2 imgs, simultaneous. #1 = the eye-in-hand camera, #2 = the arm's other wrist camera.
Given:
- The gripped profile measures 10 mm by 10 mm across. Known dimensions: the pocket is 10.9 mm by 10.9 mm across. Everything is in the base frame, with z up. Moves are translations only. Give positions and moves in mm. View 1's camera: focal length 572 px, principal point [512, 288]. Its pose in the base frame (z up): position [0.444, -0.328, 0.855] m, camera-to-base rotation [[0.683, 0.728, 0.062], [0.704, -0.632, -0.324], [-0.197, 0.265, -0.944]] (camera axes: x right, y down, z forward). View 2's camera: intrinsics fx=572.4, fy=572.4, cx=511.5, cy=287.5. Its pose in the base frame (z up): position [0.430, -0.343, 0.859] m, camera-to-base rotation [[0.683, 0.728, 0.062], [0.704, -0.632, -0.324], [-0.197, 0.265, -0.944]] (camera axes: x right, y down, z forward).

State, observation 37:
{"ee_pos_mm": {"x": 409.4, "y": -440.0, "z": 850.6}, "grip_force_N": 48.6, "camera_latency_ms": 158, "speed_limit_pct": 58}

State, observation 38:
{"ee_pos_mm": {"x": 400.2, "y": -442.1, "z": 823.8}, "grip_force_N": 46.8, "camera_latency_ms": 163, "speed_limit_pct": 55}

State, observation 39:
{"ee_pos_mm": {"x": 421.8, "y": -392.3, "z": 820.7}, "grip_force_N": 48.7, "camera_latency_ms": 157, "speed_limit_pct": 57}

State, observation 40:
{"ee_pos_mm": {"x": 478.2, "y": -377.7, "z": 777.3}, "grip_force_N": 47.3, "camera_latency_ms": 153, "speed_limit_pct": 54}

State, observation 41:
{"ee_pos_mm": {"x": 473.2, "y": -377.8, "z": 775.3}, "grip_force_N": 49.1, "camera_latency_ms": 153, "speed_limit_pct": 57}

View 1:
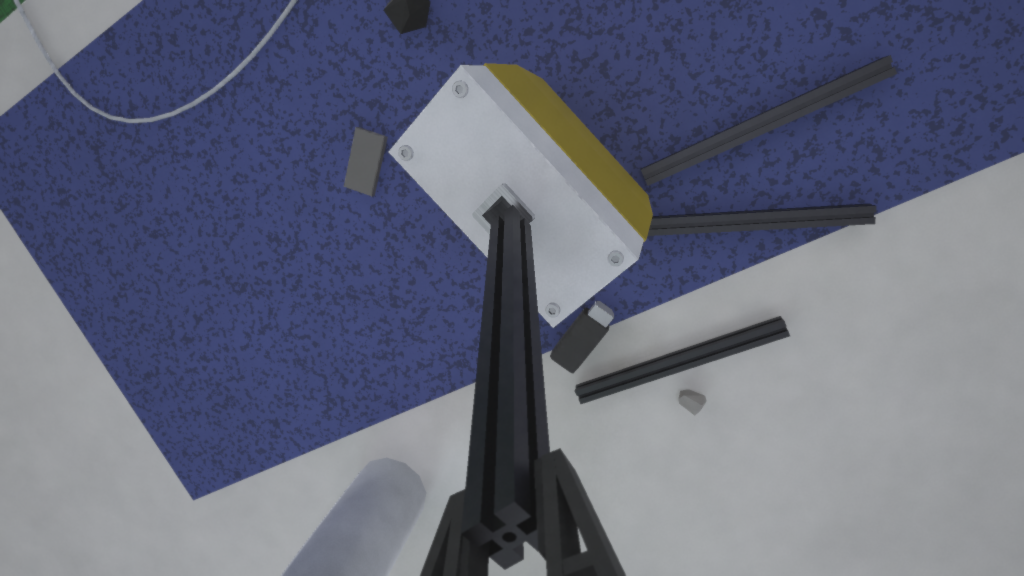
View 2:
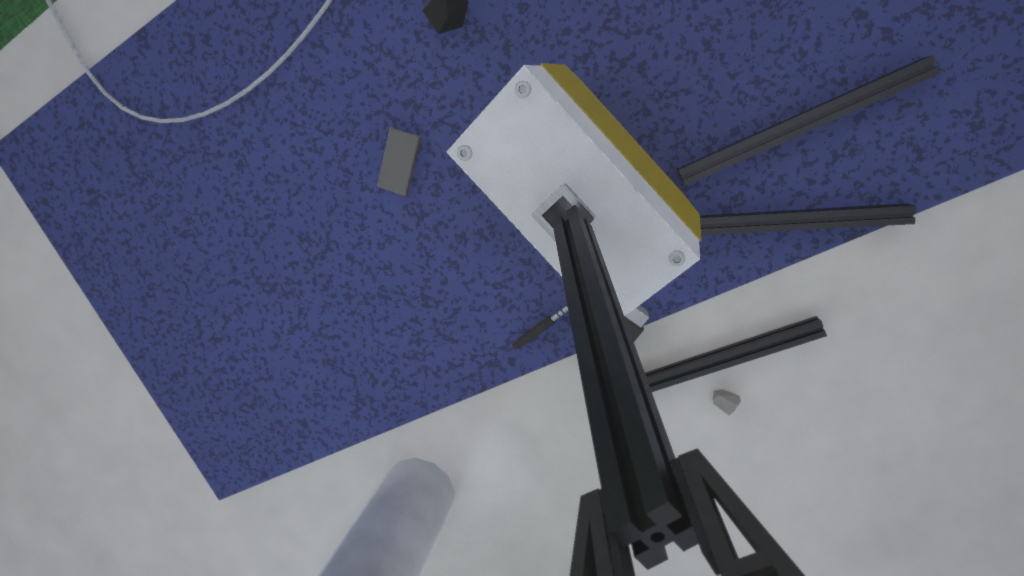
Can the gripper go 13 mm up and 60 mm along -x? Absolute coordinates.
{"x": 413.2, "y": -377.8, "z": 788.3}
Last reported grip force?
49.1 N
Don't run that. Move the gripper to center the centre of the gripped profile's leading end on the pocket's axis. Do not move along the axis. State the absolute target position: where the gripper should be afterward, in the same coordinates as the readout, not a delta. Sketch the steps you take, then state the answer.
Now at {"x": 473.2, "y": -377.8, "z": 775.3}
Move by {"x": -4.0, "y": -1.7, "z": -0.2}
x: 473.2 - 4.0 = 469.2
y: -377.8 - 1.7 = -379.5
z: 775.3 - 0.2 = 775.1
So: {"x": 469.2, "y": -379.5, "z": 775.1}
